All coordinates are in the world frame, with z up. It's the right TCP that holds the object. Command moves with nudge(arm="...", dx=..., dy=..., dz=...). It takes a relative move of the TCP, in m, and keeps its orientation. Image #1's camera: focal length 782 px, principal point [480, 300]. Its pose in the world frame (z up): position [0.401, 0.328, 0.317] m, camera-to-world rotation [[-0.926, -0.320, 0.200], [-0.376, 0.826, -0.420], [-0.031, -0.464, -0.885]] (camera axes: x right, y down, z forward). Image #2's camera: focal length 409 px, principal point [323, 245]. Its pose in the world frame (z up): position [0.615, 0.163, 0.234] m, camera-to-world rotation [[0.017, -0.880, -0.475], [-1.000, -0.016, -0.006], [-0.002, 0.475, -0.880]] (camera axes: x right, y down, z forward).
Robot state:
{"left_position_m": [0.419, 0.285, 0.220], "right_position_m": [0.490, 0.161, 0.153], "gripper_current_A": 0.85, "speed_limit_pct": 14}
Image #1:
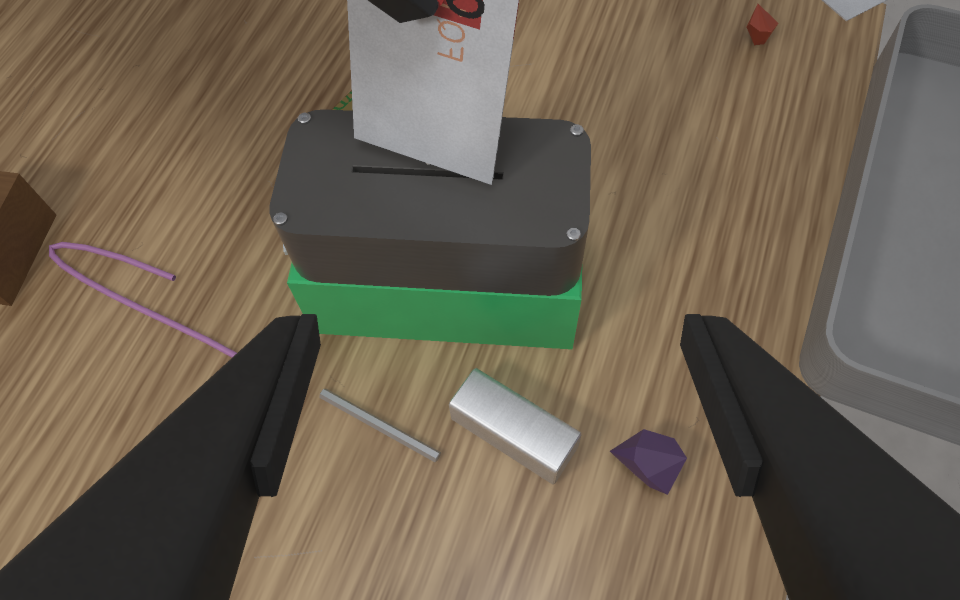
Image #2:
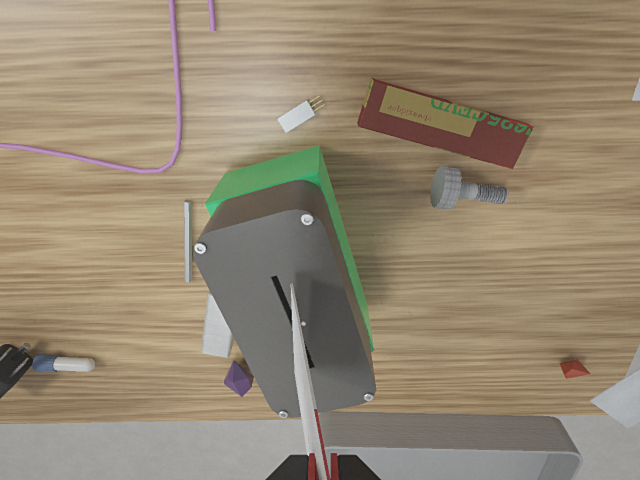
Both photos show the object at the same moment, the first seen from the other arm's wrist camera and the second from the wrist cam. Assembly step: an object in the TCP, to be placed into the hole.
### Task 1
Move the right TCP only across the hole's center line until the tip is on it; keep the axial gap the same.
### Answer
nudge(arm="right", dx=-0.001, dy=0.000, dz=0.000)

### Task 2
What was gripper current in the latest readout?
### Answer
0.85 A
